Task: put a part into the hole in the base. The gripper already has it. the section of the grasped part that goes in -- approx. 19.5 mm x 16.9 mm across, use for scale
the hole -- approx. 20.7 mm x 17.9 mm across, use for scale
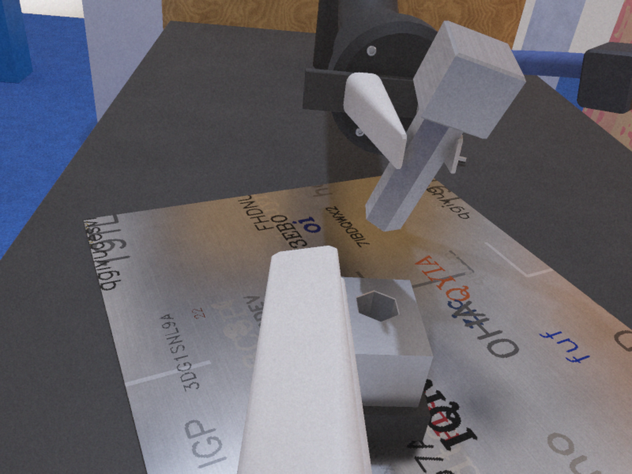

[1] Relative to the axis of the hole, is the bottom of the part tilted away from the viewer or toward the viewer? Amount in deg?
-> Away, 7.9°
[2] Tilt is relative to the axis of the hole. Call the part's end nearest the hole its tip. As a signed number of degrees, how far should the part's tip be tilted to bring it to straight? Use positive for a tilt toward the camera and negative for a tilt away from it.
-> +7.9°
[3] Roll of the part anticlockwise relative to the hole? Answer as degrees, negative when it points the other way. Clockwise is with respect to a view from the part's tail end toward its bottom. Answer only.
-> -1.7
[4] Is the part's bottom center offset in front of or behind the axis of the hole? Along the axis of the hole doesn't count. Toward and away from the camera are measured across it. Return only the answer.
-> Behind
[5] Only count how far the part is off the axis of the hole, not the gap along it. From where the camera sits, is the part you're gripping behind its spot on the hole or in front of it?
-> Behind
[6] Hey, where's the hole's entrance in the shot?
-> [377, 305]
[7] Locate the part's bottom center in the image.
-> [382, 217]
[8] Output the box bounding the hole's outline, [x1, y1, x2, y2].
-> [356, 291, 398, 320]
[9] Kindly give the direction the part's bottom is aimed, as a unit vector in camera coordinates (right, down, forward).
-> [-0.34, 0.67, 0.67]
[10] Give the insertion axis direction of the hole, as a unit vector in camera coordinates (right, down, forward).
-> [-0.10, 0.83, 0.55]
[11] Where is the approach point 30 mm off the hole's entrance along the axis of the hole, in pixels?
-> [388, 251]
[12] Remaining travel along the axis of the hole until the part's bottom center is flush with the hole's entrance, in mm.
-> 31.0 mm
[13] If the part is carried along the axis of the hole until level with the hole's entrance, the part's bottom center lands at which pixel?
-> [371, 271]
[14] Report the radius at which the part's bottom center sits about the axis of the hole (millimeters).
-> 25.3 mm
